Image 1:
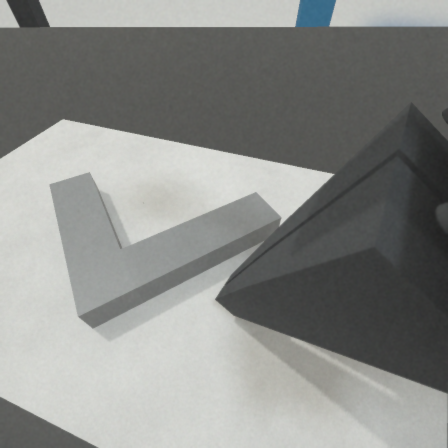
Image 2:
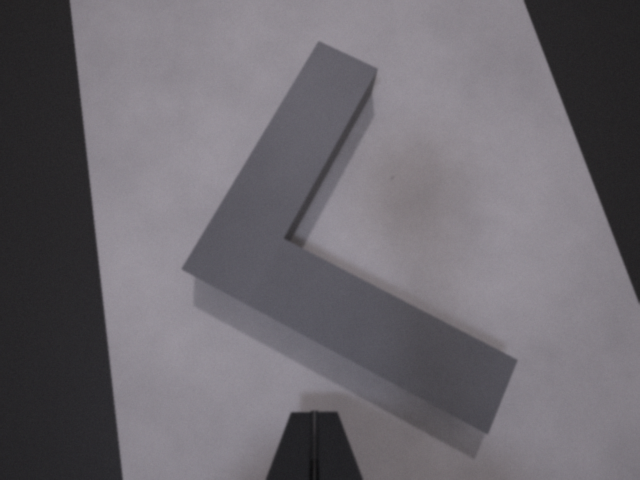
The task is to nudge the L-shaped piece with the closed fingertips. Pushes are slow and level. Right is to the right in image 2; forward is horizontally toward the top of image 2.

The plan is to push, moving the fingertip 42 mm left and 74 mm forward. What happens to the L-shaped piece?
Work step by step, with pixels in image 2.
The push goes from (314, 423) to (213, 232).
In image 2, it goes mostly up.
The center of mass is at (327, 242).
The push's line passes left of the center of mass.
Pushing up, left of the center of mass, turns it clockwise.
Answer: It slides, and turns clockwise by about 15° (seen from above).

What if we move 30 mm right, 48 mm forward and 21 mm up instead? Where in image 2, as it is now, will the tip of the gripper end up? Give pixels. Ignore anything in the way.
(399, 292)
